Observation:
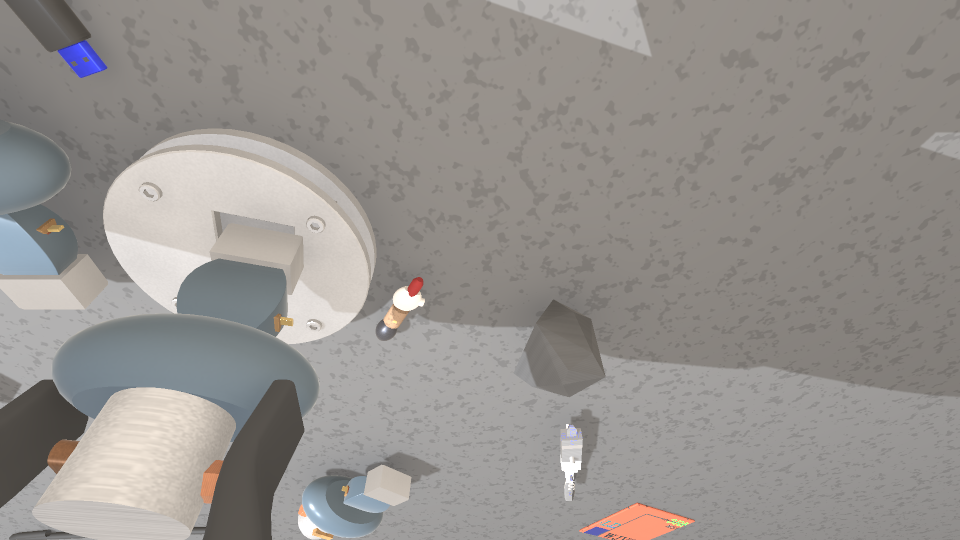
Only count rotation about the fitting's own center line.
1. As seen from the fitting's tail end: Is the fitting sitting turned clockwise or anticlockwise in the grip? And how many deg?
14° clockwise

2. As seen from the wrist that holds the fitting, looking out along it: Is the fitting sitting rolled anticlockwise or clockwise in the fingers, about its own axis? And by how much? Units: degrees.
14° clockwise
